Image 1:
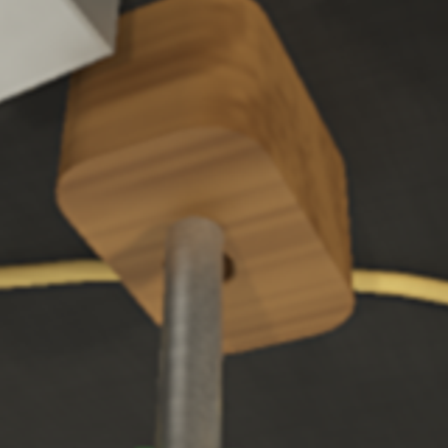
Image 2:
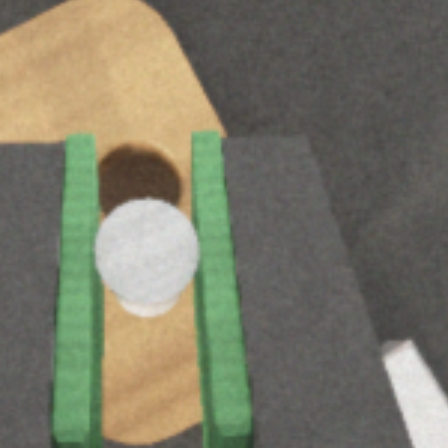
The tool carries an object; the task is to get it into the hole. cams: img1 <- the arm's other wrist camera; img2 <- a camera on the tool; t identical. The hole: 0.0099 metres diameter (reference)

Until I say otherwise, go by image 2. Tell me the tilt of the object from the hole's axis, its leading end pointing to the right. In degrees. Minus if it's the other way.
0

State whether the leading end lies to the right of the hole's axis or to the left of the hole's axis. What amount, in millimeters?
Right, 1 mm

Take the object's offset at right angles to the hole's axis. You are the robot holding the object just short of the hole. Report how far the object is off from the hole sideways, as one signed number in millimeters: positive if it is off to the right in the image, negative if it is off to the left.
+1 mm

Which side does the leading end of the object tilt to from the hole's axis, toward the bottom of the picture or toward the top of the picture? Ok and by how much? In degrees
0°

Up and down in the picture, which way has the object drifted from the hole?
Down

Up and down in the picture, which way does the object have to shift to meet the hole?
Up
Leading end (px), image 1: [194, 235]
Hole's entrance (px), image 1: [199, 269]
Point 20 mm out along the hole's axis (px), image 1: [196, 391]
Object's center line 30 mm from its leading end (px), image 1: [188, 434]
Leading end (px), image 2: [147, 282]
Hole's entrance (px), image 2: [137, 185]
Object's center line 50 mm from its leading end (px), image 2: [147, 253]
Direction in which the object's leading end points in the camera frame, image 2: [-0.08, 0.01, 1.00]
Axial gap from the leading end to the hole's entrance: 3 mm
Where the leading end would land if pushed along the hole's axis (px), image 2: [148, 283]
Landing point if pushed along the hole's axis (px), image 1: [195, 220]

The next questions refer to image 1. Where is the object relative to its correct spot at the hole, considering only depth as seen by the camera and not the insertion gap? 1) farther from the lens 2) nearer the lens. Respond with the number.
2

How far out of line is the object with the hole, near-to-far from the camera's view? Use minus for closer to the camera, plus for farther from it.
-11 mm
